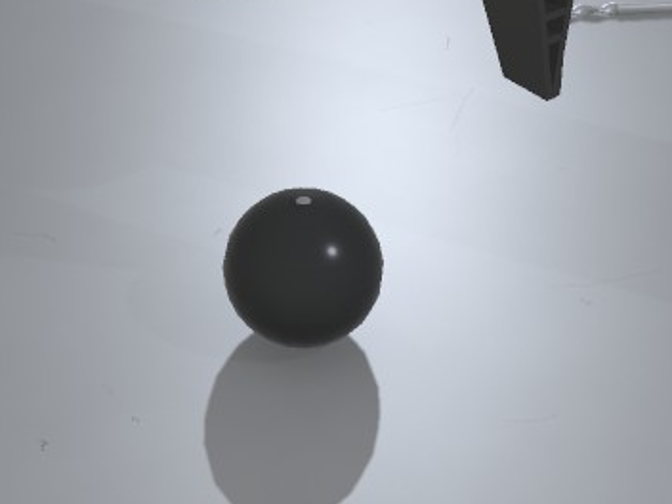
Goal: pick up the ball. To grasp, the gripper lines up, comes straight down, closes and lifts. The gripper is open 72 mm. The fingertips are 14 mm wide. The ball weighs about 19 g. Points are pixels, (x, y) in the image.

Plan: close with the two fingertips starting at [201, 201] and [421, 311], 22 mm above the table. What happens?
It's held firmly, and lifts cleanly.
